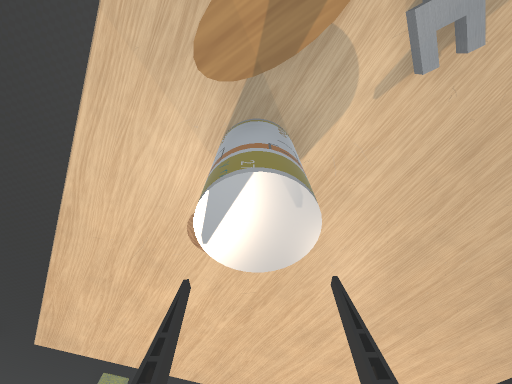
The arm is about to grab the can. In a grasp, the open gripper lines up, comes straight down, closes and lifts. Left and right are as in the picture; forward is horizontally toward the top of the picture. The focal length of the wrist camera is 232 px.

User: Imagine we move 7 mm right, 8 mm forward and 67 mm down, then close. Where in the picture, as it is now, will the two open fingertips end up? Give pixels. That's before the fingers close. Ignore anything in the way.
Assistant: (218, 203) and (317, 201)

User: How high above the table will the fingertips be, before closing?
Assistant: 64 mm

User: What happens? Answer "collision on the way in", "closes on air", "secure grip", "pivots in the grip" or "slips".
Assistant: collision on the way in

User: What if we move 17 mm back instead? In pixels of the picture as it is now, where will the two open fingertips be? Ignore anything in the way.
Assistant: (194, 302) and (326, 299)

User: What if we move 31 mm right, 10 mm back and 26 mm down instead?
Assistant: (248, 259) and (364, 257)

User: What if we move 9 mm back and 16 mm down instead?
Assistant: (198, 272) and (321, 269)

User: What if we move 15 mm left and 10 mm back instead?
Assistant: (166, 295) and (302, 292)
